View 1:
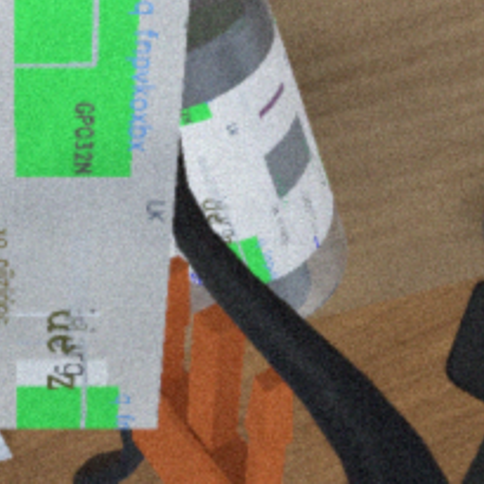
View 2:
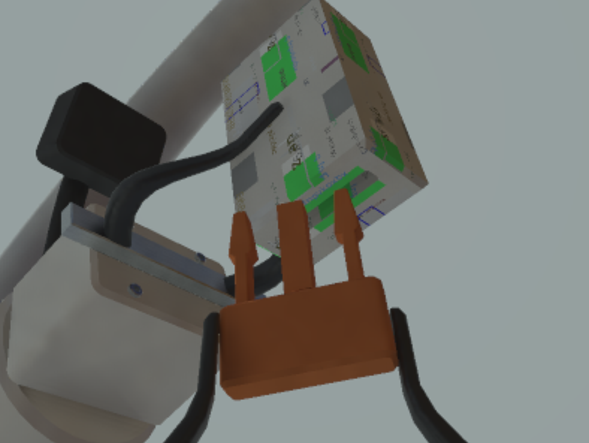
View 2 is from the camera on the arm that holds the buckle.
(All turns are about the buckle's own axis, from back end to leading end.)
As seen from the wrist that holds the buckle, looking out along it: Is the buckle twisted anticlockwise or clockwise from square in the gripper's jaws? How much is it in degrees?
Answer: Anticlockwise, 14°
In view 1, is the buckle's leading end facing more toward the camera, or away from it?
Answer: Toward
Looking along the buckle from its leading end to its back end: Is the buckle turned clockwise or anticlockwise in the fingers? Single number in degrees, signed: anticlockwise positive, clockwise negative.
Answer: -14
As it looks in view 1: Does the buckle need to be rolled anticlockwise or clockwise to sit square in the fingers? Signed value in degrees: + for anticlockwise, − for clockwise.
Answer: 14
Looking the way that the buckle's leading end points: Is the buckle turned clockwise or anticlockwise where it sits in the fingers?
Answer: Anticlockwise
